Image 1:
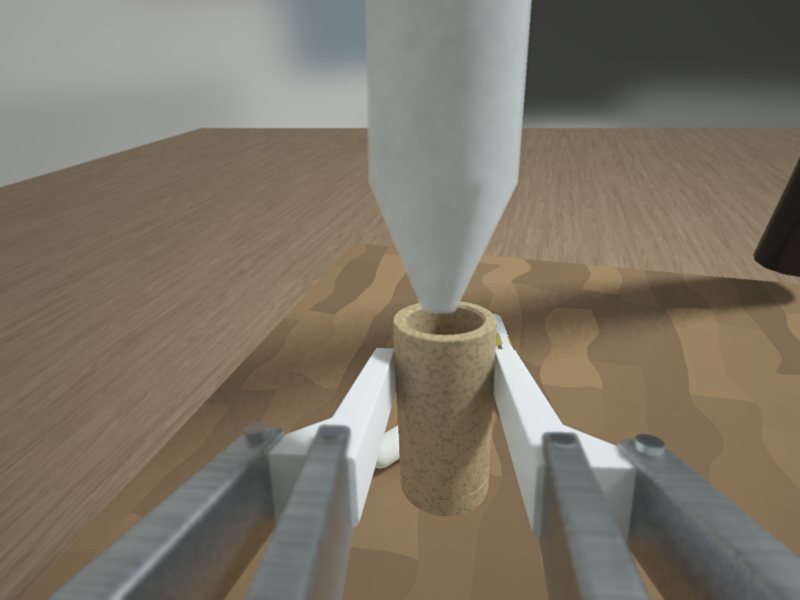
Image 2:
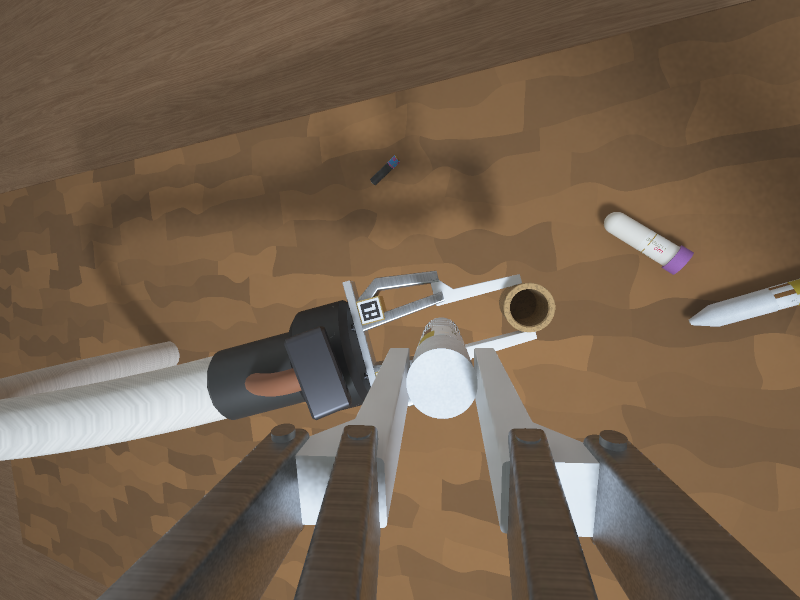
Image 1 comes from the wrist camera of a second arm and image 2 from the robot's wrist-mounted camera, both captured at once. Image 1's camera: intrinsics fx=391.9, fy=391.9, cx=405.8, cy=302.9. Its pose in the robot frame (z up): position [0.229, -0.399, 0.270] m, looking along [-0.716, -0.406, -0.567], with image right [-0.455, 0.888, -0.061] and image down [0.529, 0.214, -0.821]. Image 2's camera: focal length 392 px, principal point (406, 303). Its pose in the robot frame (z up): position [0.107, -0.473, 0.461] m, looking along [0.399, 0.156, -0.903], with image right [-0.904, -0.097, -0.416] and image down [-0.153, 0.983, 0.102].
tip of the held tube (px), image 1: (438, 308)
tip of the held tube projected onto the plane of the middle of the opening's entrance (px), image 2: (444, 327)
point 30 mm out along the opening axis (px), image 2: (535, 310)
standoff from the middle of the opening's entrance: 25.3 mm
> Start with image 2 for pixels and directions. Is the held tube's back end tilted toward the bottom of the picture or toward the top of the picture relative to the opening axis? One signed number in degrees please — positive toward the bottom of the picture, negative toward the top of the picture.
0
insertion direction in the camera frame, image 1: [0.03, 0.94, 0.35]
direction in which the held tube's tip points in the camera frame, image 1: [0.00, 0.97, 0.26]
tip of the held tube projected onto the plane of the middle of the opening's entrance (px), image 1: (439, 437)
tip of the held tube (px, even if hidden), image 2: (441, 331)
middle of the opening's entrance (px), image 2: (529, 307)
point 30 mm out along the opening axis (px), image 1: (444, 222)
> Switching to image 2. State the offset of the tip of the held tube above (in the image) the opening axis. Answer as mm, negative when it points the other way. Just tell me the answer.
-14.2
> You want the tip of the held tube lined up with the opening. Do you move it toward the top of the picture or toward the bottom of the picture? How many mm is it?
up, 14.2 mm
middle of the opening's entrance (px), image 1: (444, 317)
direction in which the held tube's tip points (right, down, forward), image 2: [0.09, -0.05, 0.99]
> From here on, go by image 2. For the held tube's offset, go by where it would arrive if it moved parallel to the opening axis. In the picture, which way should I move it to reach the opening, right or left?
right
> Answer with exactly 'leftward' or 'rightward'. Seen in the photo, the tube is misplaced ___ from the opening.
leftward
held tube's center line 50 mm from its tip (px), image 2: (441, 344)
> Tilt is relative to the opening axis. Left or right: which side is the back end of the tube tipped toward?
Right
